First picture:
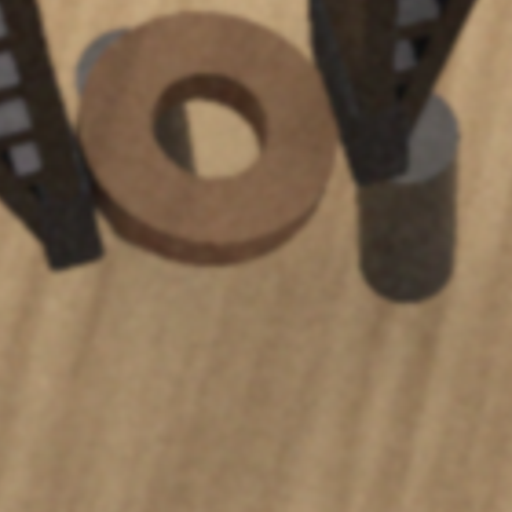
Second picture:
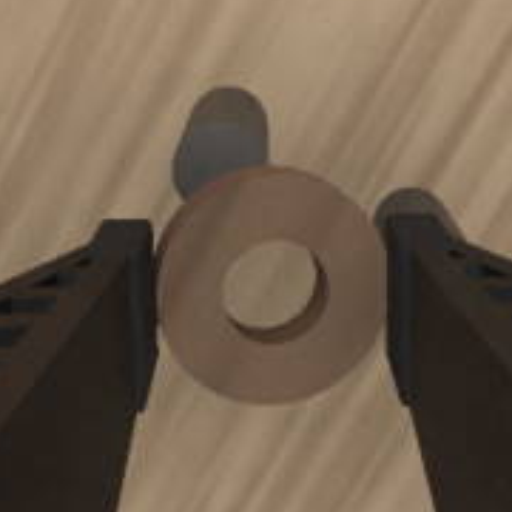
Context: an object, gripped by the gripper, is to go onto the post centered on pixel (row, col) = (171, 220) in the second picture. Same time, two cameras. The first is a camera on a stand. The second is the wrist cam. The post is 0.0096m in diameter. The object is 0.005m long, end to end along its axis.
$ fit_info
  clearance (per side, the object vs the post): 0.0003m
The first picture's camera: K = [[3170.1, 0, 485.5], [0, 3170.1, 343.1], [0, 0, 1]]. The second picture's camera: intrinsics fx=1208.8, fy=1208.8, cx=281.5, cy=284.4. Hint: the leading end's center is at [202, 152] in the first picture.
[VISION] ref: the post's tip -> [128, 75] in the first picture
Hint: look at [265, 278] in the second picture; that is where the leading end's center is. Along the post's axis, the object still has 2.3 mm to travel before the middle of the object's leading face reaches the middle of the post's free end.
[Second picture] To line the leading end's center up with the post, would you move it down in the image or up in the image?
up
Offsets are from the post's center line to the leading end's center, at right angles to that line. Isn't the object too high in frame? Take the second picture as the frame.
No
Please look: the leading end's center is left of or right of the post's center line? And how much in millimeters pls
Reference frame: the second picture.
4.3 mm right
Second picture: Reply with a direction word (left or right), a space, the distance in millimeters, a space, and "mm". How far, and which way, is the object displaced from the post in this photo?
right 4.3 mm
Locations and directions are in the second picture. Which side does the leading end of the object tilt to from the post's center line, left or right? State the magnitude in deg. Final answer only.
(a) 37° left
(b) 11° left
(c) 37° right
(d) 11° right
b
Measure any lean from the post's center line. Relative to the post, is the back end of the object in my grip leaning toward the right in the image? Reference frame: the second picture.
Yes
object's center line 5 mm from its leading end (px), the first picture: [209, 126]
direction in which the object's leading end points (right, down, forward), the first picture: [-0.21, 0.40, 0.89]
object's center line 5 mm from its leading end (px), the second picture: [275, 292]
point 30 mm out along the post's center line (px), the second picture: [207, 247]
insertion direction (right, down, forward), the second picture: [-0.02, -0.28, 0.96]
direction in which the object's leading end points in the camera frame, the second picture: [-0.21, -0.27, 0.94]
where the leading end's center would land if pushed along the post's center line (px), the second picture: [264, 272]
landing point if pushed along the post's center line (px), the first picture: [203, 163]
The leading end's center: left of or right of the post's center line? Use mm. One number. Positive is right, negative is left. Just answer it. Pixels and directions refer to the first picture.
5.4
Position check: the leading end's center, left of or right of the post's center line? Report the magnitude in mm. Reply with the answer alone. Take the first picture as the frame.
5.4 mm right
